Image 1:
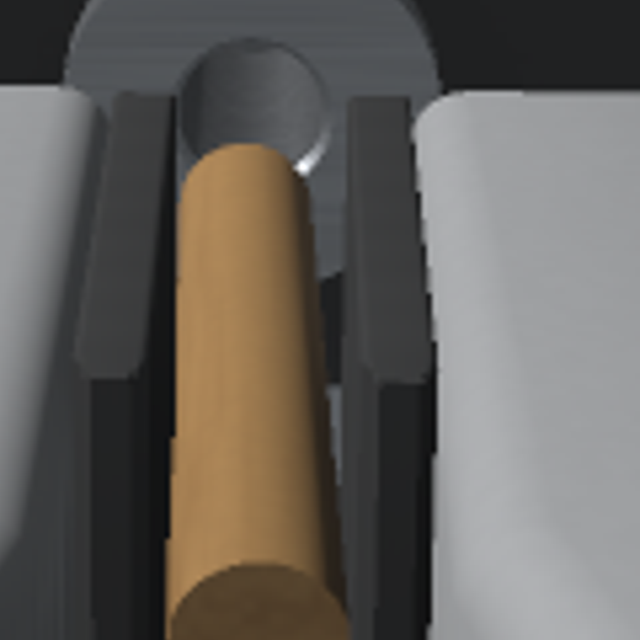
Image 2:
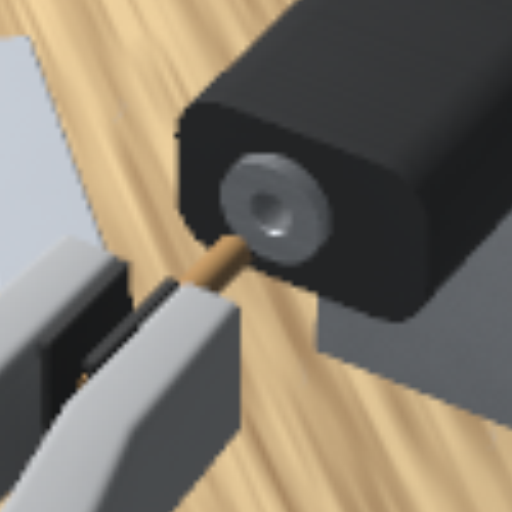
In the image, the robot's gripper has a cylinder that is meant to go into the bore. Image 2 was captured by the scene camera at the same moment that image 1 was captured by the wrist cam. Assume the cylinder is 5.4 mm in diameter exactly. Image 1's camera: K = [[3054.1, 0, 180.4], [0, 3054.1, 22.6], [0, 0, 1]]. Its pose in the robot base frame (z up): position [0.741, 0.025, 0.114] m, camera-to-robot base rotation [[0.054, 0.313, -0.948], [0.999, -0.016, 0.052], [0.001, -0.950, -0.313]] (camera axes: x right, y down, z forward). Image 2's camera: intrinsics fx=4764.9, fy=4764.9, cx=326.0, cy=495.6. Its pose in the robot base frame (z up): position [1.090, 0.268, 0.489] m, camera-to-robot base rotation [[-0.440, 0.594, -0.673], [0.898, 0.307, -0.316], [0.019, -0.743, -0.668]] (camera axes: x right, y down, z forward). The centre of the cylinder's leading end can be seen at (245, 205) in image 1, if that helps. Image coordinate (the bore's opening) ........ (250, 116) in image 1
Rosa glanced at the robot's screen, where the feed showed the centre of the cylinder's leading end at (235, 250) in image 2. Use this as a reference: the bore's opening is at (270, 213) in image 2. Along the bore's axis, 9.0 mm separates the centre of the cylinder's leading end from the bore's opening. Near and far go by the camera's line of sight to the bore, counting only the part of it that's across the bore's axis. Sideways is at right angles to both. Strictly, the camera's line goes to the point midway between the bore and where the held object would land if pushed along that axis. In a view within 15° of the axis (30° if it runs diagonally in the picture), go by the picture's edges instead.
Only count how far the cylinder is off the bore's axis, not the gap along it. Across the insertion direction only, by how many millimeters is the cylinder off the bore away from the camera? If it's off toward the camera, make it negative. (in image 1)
+0.6 mm
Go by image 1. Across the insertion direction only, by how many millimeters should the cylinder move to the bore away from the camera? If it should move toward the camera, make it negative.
-0.6 mm
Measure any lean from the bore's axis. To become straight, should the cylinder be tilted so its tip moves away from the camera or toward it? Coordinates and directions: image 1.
It should be tilted so its tip moves toward the camera.
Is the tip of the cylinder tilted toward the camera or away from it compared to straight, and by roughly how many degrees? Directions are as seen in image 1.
Away from the camera, 2°
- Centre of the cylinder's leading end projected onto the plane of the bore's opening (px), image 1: (247, 129)
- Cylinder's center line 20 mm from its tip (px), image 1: (251, 400)
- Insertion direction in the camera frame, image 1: [0.03, -0.31, 0.95]
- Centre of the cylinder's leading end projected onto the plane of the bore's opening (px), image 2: (269, 216)
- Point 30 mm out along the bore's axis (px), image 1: (245, 415)
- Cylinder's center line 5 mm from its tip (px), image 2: (217, 269)
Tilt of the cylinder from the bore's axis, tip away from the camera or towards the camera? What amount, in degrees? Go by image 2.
2 deg away
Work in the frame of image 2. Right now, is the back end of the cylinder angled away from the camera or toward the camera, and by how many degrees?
Toward the camera, 2 degrees
